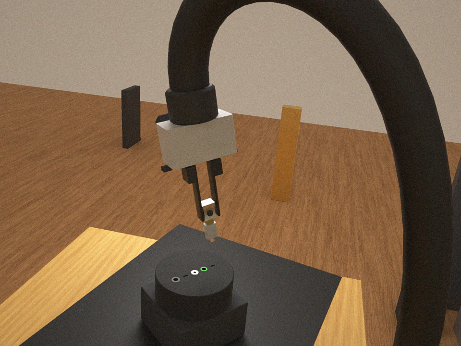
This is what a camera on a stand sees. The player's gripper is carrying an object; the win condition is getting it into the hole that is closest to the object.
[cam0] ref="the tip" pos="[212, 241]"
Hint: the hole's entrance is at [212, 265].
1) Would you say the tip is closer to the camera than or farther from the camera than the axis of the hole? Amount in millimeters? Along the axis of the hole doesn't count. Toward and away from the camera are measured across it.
Hard to tell from this view: somewhere between 4 mm closer and 7 mm farther. A closer look or another angle would help.

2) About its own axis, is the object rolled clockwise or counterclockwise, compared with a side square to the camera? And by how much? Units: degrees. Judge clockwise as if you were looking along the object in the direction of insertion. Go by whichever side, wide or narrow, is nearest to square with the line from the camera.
Unclear from this view: somewhere between 1 degree counterclockwise and 86 degrees counterclockwise. I'd look again from closer, or from another side.

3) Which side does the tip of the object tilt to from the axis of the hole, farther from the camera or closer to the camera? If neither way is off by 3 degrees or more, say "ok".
ok

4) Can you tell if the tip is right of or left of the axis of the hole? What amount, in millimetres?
left, 3 mm

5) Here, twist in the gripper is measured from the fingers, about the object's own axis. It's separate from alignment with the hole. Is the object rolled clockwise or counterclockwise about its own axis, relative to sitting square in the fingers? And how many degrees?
Hard to tell from this view: probably between 51 degrees clockwise and 34 degrees counterclockwise. I'd look again from closer, or from another side.

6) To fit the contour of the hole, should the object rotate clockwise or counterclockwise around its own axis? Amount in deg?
Can't tell exactly from this view: probably between 9 degrees clockwise and 75 degrees counterclockwise. I'd look again from closer, or from another side.

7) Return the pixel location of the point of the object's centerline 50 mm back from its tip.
[207, 211]

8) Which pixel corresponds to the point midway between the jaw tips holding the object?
[209, 216]

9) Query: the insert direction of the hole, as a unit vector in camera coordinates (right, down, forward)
[-0.08, 0.92, 0.38]

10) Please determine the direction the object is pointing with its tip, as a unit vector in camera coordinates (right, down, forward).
[0.11, 0.92, 0.38]

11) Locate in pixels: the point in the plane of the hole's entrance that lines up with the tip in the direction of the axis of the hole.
[210, 266]

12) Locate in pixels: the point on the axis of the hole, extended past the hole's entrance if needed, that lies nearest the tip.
[214, 241]
